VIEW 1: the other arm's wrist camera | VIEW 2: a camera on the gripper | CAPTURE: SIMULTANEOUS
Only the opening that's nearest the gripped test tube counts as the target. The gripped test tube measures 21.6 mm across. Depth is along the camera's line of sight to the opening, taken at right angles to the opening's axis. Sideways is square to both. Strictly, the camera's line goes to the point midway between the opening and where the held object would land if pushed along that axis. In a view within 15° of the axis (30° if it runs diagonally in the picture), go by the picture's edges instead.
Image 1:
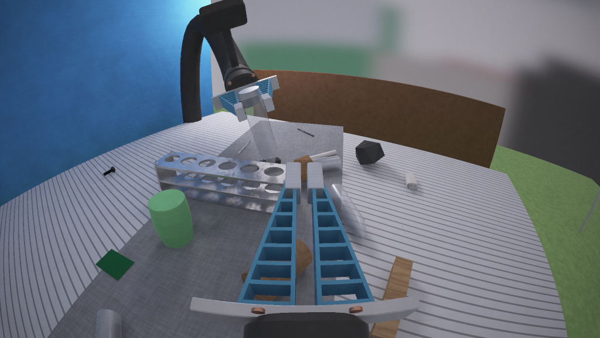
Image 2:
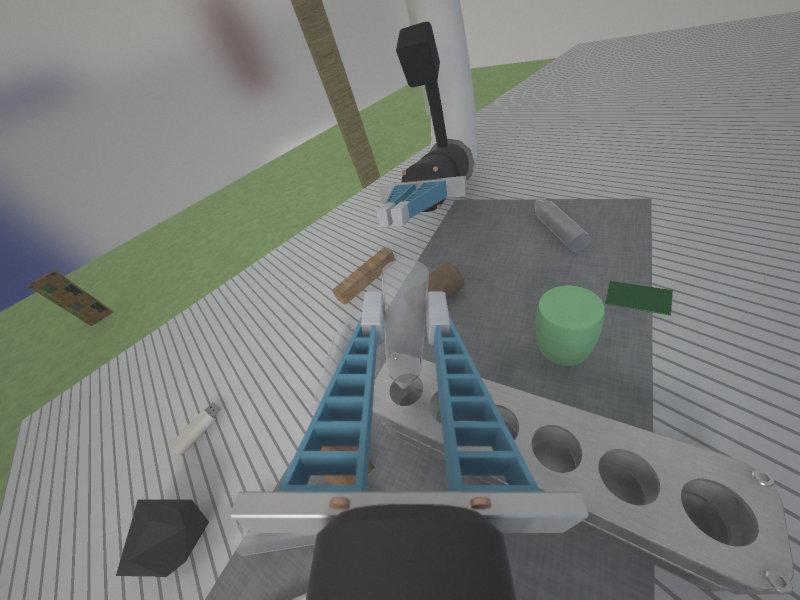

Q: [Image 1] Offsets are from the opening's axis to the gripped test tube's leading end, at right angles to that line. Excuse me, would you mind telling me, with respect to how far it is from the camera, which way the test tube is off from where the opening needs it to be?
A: Too far from the camera
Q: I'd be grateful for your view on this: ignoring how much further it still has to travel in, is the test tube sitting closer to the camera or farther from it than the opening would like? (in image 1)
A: farther
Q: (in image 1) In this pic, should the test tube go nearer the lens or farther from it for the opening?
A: Nearer
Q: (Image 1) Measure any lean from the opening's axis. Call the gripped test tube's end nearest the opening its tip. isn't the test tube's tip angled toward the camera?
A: no
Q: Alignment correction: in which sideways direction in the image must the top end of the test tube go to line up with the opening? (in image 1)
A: Right
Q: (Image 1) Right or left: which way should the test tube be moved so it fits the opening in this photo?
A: right
